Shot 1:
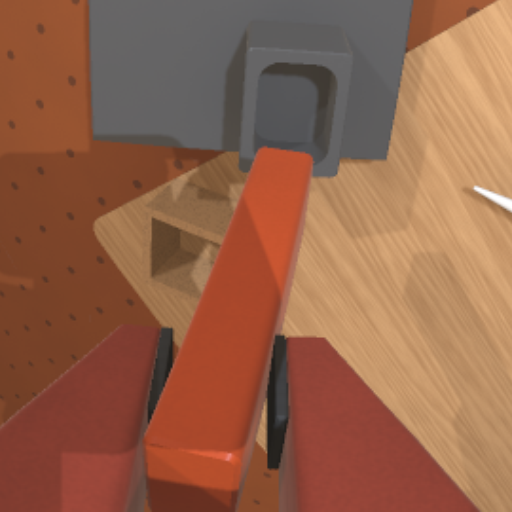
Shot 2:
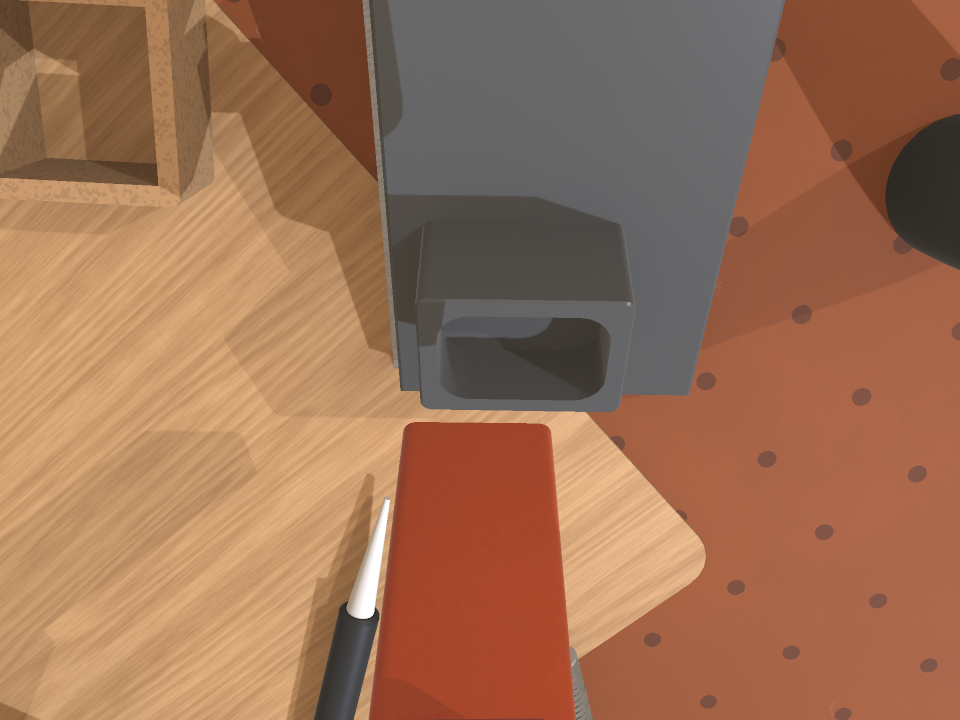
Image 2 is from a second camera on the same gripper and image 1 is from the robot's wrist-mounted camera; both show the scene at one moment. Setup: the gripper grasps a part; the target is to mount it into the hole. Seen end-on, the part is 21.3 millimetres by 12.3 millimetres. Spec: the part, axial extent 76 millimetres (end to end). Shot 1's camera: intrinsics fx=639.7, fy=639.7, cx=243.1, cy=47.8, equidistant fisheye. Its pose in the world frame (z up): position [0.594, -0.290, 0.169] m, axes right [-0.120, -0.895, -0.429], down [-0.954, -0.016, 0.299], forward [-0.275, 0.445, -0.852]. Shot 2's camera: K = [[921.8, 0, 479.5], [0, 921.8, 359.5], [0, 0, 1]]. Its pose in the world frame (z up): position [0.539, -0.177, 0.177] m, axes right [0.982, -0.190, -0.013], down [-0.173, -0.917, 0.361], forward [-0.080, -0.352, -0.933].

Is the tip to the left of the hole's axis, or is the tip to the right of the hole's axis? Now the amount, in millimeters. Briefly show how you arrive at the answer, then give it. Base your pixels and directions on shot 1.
Tip at (281, 190), hole at (294, 116)
Gap along the axis ≈ 22.2 mm
Pushed straight in, it lands at (279, 141)
Its miss has a component of 16.4 px to the left
Scale that way ≈ 4.02 px/mm
Offset = 16.4 / 4.02 = 4.1 mm
Answer: left, 4.1 mm
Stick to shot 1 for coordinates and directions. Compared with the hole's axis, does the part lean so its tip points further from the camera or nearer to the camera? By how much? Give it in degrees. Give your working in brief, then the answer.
If it were straight, the part would be seen about 34° from end-on
It's seen about 33° from end-on
Its tail end leans 34 - 33 = 1° nearer to the camera, so its tip points further from the camera
Answer: further, 1 degree
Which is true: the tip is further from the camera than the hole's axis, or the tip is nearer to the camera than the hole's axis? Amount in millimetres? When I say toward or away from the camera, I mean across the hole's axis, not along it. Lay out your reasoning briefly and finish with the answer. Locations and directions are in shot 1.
Shot 1: tip at (281, 190), hole at (294, 116)
Shot 2: tip at (477, 452), hole at (522, 360)
Let g be the gap along the axis, d the offset away from shot 1's camera, and s the offset to the right in shot 1
s ≈ -4.1 mm
In shot 1 it looks 15.9 mm out along the axis: 0.46 g + 0.89 d + 0.03 s = 15.9
In shot 2 it looks 13.3 mm out along the axis: 0.71 g + 0.07 d + 0.7 s = 13.3
Solving: g = 22.1 mm, d = 6.6 mm
Answer: further, 6.6 mm
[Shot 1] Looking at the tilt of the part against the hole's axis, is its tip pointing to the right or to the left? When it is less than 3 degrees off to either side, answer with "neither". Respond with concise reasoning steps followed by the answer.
Tip at (281, 190)
50 mm back along its center line: (233, 354)
If it were straight, that would be at (288, 362)
The difference has a component of 54.4 px to the left
At about 6.39 px/mm, that's 54.4 / 6.39 = 8.5 mm
Its tail end leans asin(8.5 / 50) = 10° that way, so its tip points to the right
Answer: right
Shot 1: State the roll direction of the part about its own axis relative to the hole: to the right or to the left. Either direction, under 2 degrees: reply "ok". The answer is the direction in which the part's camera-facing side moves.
ok
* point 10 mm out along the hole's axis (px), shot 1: (296, 136)
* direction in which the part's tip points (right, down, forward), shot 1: [0.20, -0.33, 0.92]
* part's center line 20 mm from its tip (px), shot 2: (475, 554)
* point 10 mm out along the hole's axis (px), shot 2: (523, 405)
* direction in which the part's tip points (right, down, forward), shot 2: [0.01, -0.57, 0.82]
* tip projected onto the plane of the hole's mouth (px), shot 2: (479, 346)
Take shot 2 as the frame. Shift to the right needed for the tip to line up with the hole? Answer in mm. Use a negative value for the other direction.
+7.1
